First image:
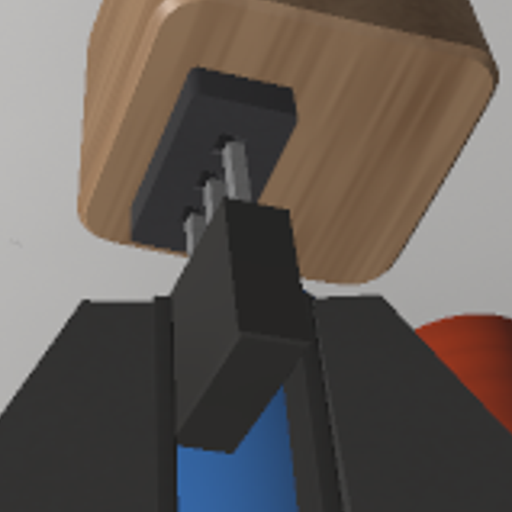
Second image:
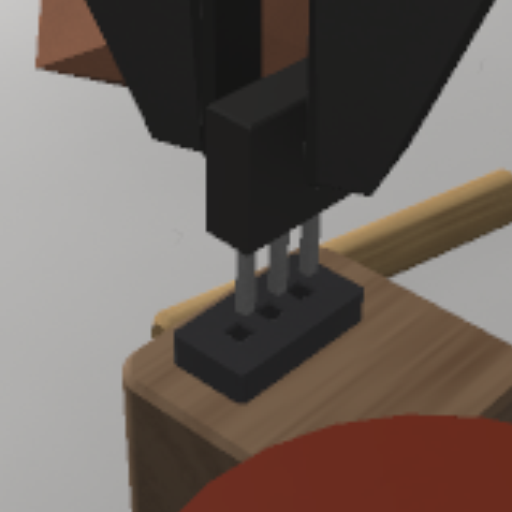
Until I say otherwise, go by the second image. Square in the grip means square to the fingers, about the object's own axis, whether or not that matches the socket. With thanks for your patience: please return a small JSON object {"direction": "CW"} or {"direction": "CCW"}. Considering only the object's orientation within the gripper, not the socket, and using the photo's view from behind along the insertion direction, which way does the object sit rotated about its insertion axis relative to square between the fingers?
{"direction": "CW"}

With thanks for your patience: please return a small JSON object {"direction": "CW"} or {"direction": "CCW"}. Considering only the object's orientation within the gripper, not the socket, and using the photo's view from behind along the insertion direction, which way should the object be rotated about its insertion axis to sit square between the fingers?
{"direction": "CCW"}

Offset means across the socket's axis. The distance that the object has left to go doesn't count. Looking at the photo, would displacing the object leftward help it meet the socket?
Yes

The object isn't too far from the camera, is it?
Yes, it is.

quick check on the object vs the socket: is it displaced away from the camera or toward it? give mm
away from the camera, 1 mm
